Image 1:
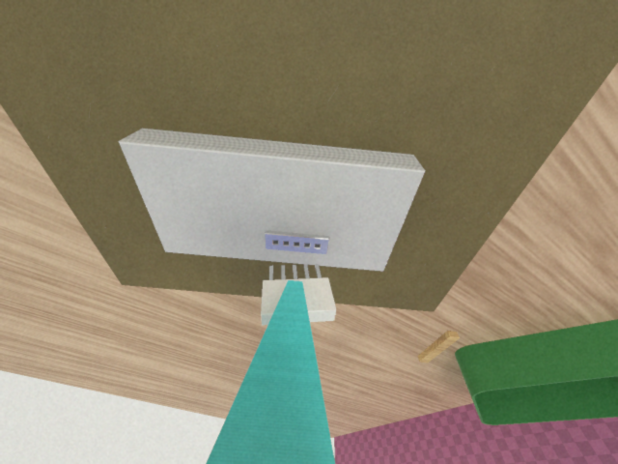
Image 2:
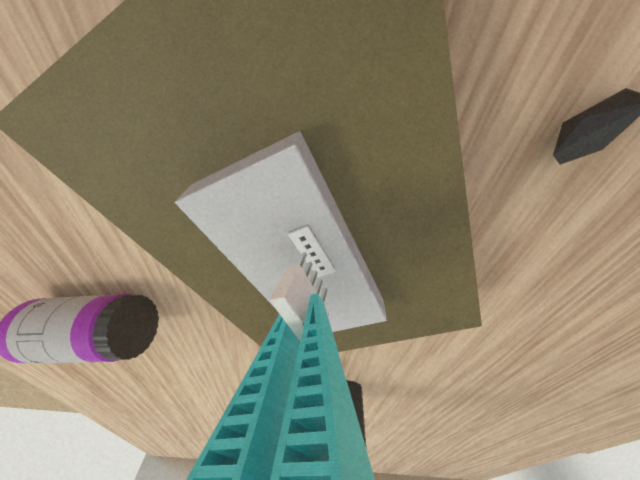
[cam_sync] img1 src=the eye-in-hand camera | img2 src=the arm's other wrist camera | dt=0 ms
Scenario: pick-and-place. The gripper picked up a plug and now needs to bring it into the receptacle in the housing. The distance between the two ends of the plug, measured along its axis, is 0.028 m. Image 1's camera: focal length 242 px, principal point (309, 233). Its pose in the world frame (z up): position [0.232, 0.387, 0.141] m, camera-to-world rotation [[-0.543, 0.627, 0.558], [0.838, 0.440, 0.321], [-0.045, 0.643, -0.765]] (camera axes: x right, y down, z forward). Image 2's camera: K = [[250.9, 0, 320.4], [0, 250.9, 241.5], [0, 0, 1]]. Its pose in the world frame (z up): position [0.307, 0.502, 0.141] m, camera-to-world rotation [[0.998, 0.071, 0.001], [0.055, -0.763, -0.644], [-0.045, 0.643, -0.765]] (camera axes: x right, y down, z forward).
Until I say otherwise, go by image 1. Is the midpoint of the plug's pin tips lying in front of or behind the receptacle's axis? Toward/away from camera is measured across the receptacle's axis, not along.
Behind

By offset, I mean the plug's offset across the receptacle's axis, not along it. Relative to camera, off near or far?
Far

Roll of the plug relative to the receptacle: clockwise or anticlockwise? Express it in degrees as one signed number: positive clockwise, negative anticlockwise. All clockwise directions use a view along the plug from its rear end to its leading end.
-1

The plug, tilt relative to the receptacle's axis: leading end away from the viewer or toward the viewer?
Away

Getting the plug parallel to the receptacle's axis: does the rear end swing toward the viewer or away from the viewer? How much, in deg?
8° away

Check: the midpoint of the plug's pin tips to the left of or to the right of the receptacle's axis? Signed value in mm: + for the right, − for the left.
+0.2

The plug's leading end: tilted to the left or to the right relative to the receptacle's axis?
Left

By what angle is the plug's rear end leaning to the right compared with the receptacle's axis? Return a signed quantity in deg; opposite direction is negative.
+8
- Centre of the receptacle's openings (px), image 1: (296, 244)
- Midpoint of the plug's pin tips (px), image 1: (294, 266)
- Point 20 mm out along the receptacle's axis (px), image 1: (292, 276)
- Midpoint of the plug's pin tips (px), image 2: (315, 271)
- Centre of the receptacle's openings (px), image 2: (312, 254)
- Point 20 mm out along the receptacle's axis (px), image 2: (309, 288)
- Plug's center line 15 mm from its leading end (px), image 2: (306, 297)
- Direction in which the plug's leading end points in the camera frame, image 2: [0.22, -0.56, 0.80]
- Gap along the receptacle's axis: 11.9 mm
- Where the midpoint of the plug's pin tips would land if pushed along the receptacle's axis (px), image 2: (317, 253)
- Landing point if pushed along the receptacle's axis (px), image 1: (296, 247)
